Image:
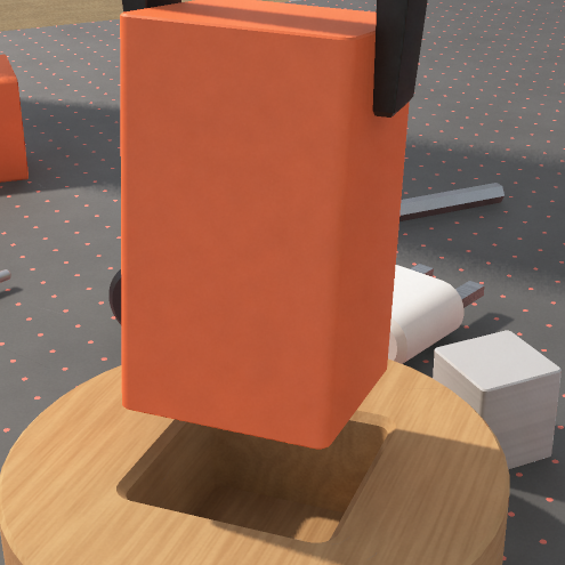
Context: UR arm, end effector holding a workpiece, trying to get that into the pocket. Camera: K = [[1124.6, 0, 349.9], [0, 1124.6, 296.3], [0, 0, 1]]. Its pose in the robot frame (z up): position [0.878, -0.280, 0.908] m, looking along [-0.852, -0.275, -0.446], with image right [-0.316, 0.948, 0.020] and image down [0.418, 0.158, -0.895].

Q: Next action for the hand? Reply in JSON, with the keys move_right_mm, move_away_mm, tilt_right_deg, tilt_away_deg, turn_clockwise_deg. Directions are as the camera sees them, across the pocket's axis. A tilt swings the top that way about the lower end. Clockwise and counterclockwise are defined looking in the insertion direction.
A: {"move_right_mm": 0.1, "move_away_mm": -0.3, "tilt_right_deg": -3, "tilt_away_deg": -6, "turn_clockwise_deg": 0}
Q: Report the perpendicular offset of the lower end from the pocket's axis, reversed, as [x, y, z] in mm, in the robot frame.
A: [0.2, 0.2, 0.0]
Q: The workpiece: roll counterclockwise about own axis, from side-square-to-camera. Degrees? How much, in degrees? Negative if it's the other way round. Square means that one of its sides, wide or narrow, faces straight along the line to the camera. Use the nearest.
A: -21
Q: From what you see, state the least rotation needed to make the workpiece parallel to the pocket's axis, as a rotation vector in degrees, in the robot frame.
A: [0, 7, 0]
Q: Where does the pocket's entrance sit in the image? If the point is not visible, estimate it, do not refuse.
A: (262, 455)
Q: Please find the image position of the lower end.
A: (261, 386)
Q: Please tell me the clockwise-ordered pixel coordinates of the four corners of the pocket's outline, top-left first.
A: (211, 386), (391, 421), (325, 539), (119, 492)
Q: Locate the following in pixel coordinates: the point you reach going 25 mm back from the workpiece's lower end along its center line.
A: (265, 283)
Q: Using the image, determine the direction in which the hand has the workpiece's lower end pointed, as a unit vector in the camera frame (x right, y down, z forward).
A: [-0.07, 0.94, 0.34]
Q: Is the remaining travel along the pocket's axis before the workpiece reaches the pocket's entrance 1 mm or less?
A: no
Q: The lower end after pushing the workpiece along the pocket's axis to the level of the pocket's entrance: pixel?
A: (262, 454)
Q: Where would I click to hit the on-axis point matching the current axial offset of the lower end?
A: (261, 387)
